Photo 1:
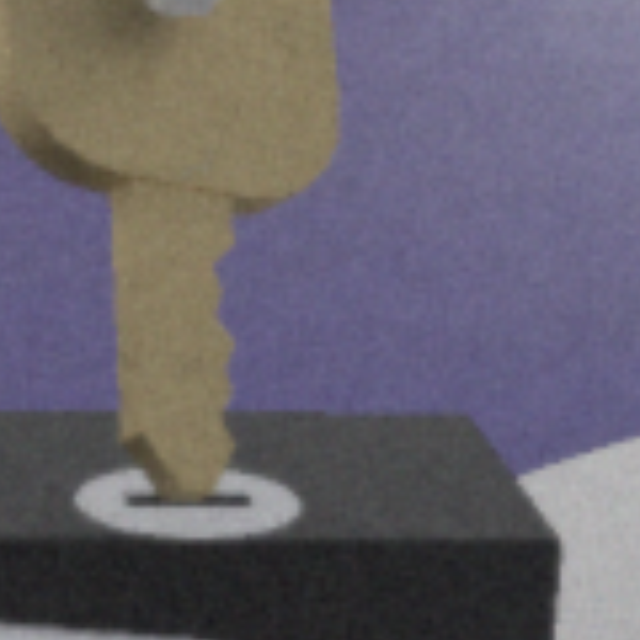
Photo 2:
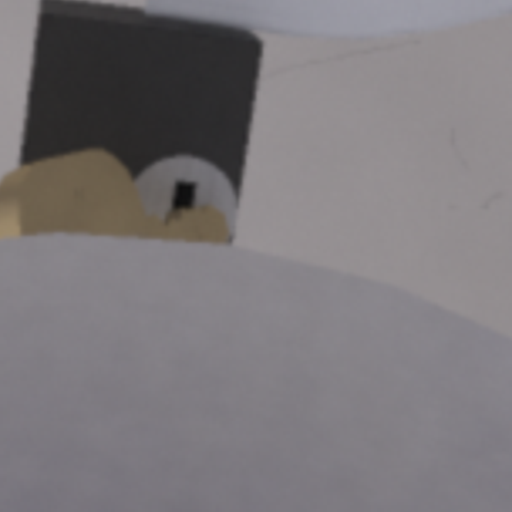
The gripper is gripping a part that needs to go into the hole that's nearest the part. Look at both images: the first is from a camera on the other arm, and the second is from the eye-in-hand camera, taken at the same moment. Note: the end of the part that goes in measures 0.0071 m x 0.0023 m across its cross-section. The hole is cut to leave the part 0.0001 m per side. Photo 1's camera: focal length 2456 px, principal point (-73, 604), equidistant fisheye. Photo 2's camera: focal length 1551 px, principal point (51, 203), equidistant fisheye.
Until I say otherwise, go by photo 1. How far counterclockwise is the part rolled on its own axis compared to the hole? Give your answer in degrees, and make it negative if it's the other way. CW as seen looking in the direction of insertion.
26.6
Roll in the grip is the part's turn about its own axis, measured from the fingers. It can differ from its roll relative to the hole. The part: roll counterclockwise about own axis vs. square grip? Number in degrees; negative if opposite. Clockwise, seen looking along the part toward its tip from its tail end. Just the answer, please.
17.2
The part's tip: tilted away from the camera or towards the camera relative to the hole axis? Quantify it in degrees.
Towards, 32.7°
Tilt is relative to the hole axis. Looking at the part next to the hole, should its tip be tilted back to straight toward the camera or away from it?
Its tip should be tilted back away from the camera.
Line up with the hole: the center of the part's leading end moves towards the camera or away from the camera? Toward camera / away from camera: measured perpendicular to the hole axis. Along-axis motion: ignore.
Away
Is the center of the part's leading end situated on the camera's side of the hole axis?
Yes
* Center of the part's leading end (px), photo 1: (187, 496)
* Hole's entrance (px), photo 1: (188, 501)
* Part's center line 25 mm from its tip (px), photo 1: (165, 87)
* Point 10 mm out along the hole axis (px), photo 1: (193, 333)
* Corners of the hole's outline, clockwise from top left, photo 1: (123, 494), (248, 495), (253, 508), (126, 508)
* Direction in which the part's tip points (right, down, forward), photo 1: [0.02, 0.98, -0.21]
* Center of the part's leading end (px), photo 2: (218, 224)
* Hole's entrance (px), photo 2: (181, 211)
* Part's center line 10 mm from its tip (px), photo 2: (177, 238)
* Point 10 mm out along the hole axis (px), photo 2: (189, 233)
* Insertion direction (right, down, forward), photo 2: [-0.01, -0.23, 0.97]
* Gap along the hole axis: 1.7 mm
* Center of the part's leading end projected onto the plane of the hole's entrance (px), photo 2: (216, 220)
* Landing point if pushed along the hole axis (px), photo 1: (186, 525)
